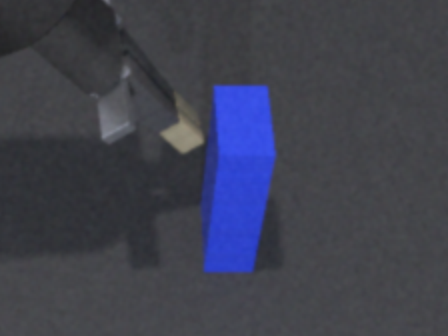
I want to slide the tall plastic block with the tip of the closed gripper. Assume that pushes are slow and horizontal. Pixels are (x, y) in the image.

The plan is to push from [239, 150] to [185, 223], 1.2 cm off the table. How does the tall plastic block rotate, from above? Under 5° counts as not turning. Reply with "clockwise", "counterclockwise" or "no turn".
counterclockwise
